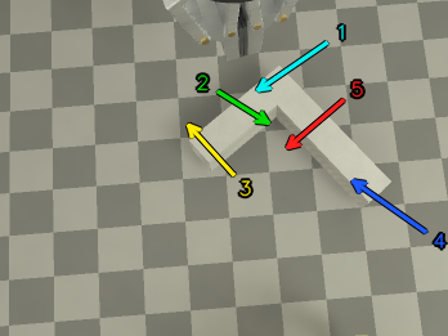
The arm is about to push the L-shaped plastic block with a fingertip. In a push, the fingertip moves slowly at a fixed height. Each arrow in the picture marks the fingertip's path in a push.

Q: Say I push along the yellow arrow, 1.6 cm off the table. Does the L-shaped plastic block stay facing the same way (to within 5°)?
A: No.
